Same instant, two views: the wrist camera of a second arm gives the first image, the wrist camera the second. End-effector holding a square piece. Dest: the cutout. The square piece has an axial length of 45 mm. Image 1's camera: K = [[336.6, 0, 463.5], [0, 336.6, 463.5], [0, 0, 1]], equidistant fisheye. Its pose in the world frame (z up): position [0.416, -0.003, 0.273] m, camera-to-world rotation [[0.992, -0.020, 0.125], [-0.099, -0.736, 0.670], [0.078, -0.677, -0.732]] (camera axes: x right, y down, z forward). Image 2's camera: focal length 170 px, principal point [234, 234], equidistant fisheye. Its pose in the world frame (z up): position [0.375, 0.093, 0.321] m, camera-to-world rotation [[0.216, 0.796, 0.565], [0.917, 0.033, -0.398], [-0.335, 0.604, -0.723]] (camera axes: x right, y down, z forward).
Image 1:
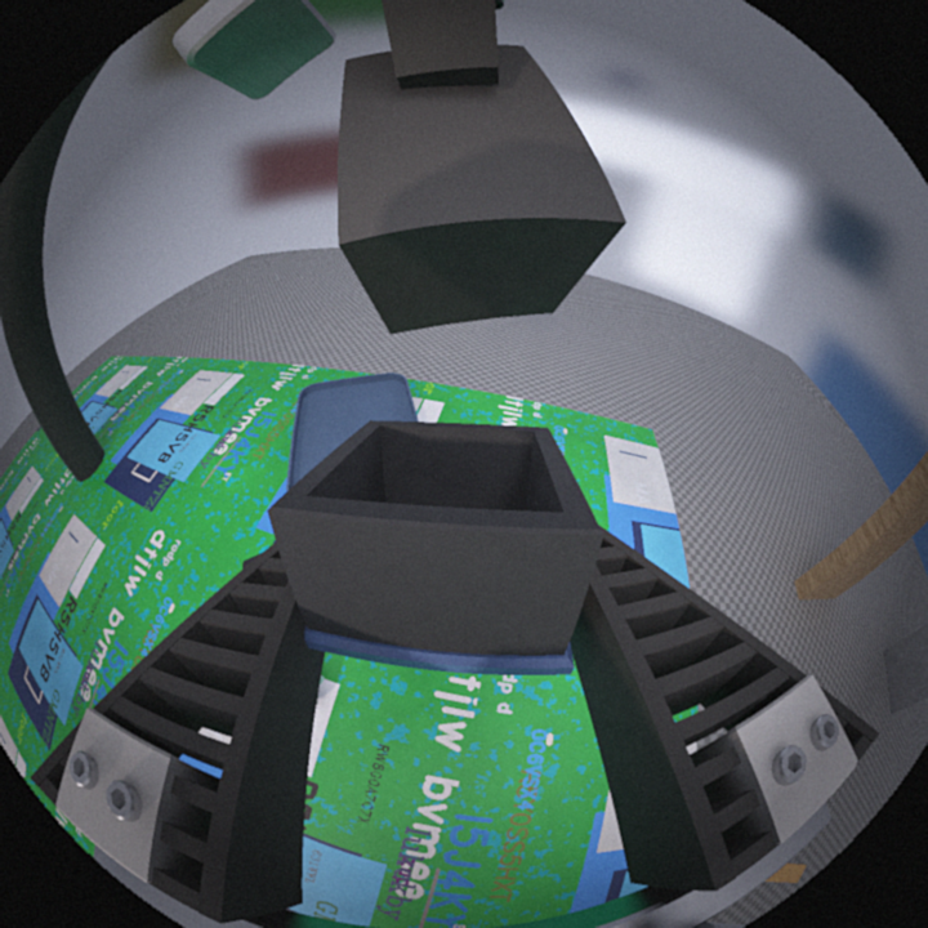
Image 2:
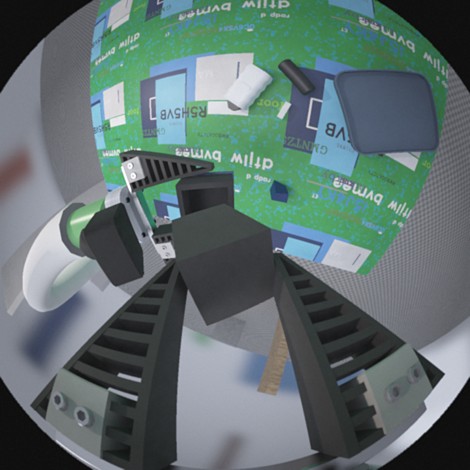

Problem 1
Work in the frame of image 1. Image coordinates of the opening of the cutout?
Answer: [444, 455]
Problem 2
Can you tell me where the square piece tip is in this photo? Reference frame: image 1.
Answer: [480, 284]
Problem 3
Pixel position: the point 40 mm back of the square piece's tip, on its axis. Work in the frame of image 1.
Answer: [440, 115]
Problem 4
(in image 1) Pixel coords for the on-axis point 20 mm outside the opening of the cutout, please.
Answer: [445, 316]
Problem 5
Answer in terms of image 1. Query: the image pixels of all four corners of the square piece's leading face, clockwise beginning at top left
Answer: [338, 244], [626, 222], [553, 313], [390, 334]
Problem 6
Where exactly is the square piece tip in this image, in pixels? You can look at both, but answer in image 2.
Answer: [205, 236]
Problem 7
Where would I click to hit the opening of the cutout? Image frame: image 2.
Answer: [206, 209]
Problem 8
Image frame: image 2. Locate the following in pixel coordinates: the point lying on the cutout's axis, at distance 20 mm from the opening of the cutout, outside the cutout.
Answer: [203, 225]
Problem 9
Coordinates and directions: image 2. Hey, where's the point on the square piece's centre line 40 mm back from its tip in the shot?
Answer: [230, 275]
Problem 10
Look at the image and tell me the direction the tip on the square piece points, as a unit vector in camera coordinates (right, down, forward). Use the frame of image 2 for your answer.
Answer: [-0.37, -0.33, 0.87]
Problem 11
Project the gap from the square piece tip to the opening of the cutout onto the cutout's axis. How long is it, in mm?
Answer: 24.5 mm
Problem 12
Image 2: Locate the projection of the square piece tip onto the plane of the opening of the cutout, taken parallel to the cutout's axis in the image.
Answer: [207, 215]
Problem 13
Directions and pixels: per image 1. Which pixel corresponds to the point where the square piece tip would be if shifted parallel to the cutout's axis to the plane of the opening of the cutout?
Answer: [475, 455]
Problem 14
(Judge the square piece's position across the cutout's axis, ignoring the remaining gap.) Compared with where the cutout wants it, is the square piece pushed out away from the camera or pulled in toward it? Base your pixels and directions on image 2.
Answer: Pushed out
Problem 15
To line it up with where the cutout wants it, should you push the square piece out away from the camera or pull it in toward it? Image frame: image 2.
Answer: Pull in
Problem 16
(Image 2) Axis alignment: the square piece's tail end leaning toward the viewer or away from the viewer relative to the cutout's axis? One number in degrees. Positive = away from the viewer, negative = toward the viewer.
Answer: -16
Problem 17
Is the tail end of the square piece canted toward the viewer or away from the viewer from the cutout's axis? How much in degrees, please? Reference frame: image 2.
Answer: Toward, 16°
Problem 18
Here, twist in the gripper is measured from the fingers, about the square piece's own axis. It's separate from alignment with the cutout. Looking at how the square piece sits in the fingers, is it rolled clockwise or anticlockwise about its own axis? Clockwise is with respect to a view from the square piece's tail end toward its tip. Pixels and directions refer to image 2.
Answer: Anticlockwise
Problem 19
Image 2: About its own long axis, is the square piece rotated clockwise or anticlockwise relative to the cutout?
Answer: Anticlockwise
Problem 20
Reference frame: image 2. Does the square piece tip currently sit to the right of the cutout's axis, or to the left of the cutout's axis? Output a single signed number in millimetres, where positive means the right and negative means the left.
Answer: 1.6
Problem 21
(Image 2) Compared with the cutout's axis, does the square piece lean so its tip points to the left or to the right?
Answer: Left
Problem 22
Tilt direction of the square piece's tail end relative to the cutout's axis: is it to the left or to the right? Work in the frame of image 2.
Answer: Right
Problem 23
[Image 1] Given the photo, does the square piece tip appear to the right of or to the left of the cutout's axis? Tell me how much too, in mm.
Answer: Right, 4.5 mm
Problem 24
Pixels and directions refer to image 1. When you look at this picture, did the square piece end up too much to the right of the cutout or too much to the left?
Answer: right
